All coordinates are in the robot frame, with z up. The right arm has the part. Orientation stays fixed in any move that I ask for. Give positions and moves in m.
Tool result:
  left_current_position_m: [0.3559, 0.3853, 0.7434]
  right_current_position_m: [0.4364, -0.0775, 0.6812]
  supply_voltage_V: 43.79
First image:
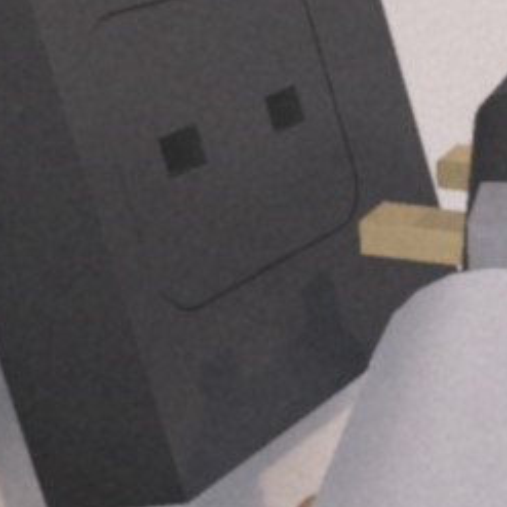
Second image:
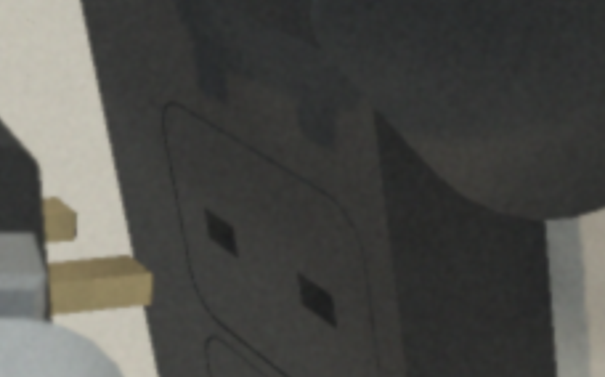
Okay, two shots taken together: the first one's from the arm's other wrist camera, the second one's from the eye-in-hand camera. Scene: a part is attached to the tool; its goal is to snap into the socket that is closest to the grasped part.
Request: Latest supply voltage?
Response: 43.79 V
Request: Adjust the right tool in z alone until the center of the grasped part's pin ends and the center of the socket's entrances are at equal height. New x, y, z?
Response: [0.4364, -0.0775, 0.6593]
